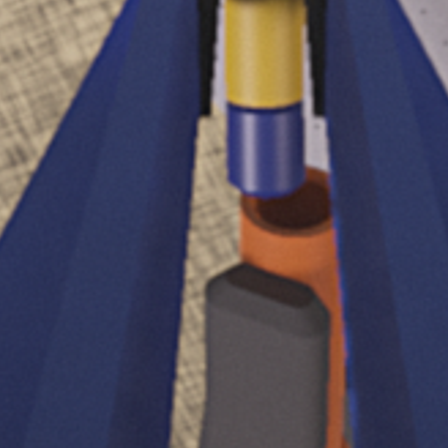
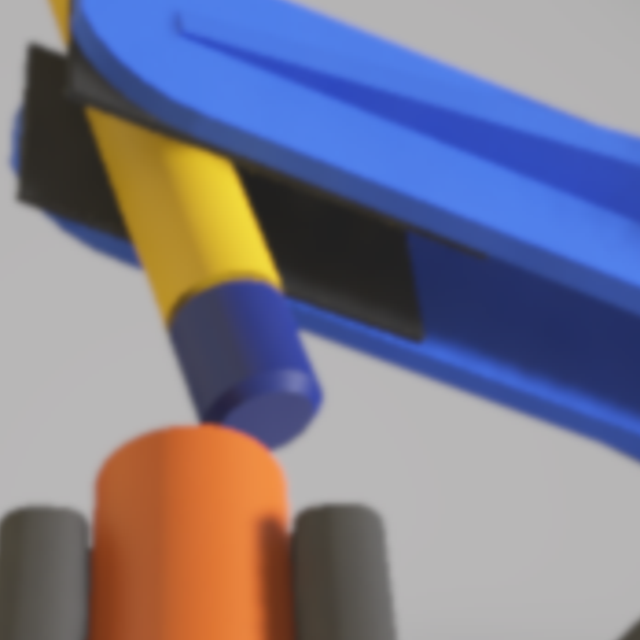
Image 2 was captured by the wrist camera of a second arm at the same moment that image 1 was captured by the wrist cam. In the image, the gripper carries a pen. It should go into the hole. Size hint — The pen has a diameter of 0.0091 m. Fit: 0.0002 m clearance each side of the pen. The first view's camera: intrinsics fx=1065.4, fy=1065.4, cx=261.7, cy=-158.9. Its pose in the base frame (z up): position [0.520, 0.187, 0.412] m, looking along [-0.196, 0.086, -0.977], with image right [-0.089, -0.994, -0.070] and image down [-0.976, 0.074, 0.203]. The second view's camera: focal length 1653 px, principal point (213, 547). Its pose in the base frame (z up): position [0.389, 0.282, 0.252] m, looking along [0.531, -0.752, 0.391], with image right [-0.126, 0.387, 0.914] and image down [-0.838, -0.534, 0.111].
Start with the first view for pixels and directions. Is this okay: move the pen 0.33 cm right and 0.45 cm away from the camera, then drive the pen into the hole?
Not yet. Tilt the pen's back end 18° towards the camera, pivoting on its leading end. Then make that move, and push it straight in.
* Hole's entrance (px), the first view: (294, 199)
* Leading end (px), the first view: (266, 185)
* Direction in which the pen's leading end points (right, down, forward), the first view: [0.01, 1.00, 0.06]
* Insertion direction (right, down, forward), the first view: [0.00, 0.93, 0.36]
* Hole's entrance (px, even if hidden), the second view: (190, 494)
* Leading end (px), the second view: (266, 424)
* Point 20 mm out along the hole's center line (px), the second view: (188, 303)
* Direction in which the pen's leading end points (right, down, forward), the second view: [0.28, 0.81, -0.52]
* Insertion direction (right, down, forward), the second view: [0.02, 0.75, -0.66]
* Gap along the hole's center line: 0.56 cm
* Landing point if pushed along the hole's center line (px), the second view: (270, 481)
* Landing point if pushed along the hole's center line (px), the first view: (266, 224)

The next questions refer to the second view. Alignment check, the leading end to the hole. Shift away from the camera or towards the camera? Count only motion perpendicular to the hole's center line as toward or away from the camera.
Away
